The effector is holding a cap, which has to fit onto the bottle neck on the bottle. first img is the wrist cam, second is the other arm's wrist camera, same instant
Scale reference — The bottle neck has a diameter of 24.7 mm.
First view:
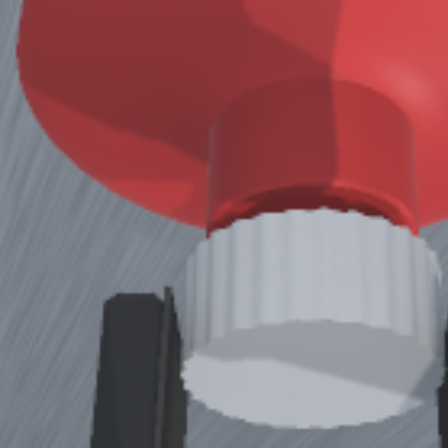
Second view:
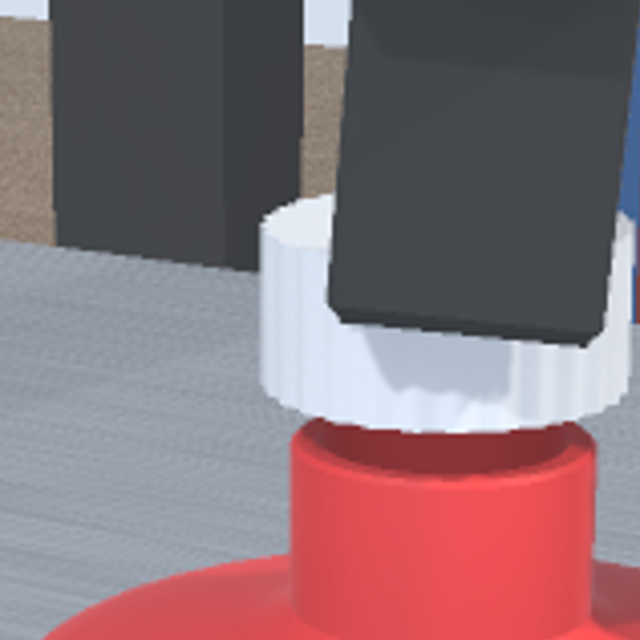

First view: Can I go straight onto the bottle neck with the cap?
Yes. It's lined up and straight, so slide it straight on.
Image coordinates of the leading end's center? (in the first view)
[312, 276]
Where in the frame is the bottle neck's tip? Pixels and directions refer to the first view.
[312, 241]
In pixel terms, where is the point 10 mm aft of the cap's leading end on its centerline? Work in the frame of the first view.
[313, 355]
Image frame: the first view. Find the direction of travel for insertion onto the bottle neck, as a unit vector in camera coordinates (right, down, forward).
[-0.01, -0.91, 0.42]
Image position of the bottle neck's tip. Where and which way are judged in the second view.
[443, 437]
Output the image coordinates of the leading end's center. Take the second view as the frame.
[444, 382]
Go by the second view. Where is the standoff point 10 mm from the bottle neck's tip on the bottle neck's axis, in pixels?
[446, 316]
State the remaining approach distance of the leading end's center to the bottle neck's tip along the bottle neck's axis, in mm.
4.6 mm
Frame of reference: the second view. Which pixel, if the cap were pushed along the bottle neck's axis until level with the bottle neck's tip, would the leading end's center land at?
[443, 437]
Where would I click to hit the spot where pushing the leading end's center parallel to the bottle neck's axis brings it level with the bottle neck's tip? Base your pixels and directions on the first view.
[312, 242]
